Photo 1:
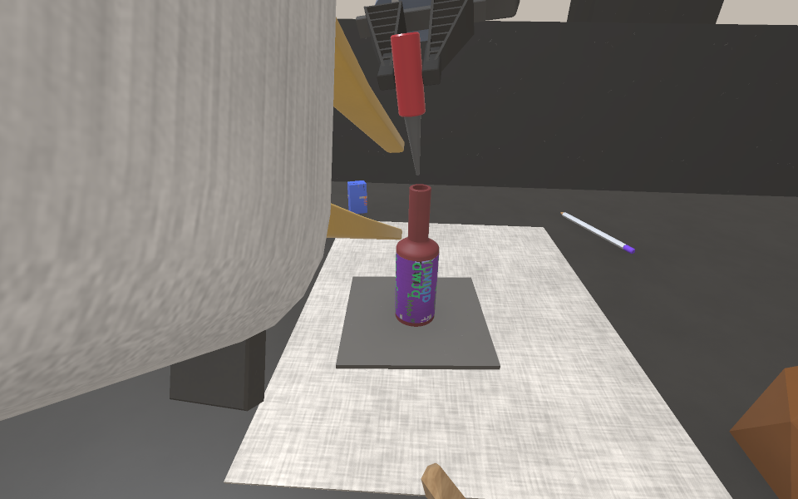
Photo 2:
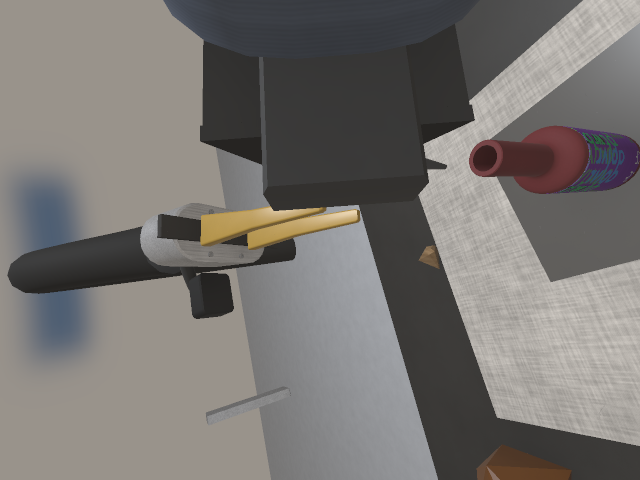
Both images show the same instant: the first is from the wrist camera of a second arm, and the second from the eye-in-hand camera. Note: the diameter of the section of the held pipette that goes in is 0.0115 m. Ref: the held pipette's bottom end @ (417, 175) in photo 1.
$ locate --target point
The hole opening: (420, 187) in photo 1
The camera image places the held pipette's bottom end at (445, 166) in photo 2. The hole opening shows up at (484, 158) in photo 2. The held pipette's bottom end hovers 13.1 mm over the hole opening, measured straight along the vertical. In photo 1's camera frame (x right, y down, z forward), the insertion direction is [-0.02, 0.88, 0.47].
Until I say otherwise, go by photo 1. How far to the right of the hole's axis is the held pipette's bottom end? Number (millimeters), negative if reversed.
-2.2
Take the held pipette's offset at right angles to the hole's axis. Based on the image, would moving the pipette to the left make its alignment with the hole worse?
Yes
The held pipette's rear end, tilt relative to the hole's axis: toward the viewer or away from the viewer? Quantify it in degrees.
Toward, 1 degree
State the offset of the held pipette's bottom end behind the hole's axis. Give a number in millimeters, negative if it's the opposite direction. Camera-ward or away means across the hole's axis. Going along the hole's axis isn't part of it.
-11.3
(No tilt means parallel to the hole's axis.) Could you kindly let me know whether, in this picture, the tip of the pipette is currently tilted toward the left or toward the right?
The tip is tilted toward the right.
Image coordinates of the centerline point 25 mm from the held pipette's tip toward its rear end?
(414, 139)
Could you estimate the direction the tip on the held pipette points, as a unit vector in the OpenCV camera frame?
[0.11, 0.87, 0.48]
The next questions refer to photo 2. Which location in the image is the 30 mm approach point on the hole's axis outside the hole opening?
(439, 156)
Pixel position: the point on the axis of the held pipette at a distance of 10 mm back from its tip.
(429, 164)
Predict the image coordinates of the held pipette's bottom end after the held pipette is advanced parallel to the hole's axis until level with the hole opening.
(463, 167)
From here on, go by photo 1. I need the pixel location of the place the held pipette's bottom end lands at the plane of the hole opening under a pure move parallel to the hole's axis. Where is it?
(417, 192)
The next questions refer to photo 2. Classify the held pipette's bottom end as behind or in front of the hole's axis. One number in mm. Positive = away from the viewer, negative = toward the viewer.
10.7
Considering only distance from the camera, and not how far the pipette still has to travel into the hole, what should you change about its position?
Move it closer to the camera
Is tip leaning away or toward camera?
toward
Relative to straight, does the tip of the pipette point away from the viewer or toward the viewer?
toward
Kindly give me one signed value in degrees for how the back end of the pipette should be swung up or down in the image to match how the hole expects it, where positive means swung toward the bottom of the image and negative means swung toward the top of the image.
+5°
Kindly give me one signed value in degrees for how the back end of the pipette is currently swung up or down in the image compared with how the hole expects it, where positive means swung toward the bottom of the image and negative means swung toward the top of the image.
-5°
